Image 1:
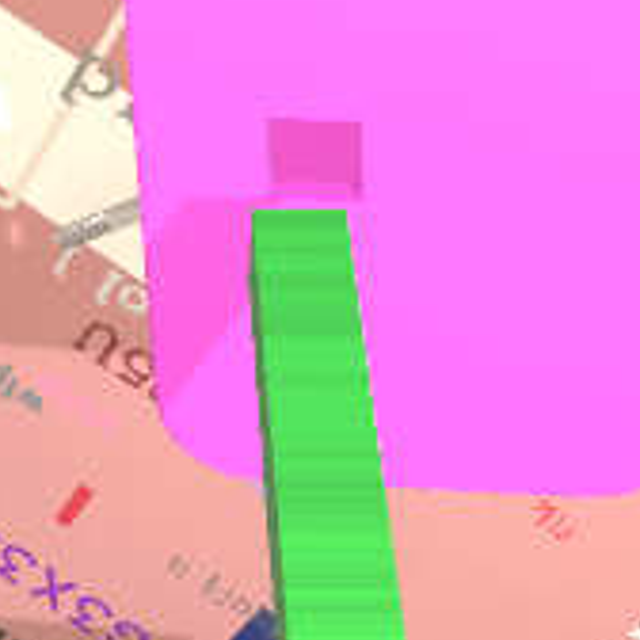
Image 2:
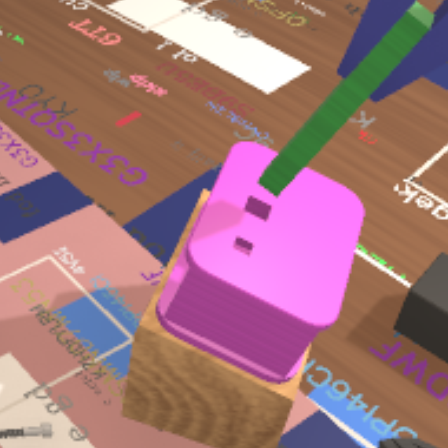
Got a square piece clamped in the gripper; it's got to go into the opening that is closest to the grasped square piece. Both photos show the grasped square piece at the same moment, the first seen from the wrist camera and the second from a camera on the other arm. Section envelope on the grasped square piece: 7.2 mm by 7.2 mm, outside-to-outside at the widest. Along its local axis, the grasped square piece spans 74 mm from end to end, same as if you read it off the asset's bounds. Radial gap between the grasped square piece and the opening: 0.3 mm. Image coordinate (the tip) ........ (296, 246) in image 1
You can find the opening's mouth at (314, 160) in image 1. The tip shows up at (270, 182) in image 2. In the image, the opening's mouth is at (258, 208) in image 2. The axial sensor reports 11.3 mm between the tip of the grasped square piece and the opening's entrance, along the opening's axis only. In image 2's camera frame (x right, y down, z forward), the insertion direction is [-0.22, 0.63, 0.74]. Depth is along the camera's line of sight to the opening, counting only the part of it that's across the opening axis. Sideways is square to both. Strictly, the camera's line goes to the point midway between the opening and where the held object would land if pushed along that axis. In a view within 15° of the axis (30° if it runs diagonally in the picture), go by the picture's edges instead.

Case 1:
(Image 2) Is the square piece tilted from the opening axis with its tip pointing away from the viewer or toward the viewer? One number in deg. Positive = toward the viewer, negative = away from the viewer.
-5
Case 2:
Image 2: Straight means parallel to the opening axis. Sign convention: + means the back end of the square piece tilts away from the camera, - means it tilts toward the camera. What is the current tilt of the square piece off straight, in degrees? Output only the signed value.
-5
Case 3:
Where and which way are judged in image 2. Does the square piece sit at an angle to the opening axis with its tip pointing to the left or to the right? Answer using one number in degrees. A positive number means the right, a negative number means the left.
-10
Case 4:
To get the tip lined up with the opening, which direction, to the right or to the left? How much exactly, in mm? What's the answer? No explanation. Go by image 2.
0.3 mm right
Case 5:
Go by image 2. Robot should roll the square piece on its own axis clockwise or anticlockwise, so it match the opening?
anticlockwise
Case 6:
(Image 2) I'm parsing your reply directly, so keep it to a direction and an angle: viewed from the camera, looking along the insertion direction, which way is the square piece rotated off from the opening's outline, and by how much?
clockwise 5°
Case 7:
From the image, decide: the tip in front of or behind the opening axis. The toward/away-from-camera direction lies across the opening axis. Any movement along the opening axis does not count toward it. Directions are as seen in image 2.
in front
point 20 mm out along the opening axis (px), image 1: (289, 304)
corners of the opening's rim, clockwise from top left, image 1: (265, 118), (362, 120), (363, 202), (268, 199)
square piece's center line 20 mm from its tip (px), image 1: (316, 428)
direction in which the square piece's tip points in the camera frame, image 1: [0.00, -0.66, 0.75]
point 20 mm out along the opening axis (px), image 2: (284, 160)
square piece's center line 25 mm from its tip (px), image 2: (316, 131)
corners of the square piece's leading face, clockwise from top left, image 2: (265, 168), (284, 183), (276, 197), (256, 182)
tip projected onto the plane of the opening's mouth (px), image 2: (256, 209)
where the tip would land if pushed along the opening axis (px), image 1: (310, 168)
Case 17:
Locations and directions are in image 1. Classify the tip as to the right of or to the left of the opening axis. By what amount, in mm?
0.2 mm left
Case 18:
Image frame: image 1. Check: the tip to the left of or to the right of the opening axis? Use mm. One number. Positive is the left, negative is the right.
0.2
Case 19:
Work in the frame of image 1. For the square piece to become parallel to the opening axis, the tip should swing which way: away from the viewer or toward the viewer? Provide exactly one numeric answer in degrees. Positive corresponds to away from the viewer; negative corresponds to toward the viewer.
4
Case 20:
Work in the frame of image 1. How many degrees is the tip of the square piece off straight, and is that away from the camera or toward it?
4°, toward the camera
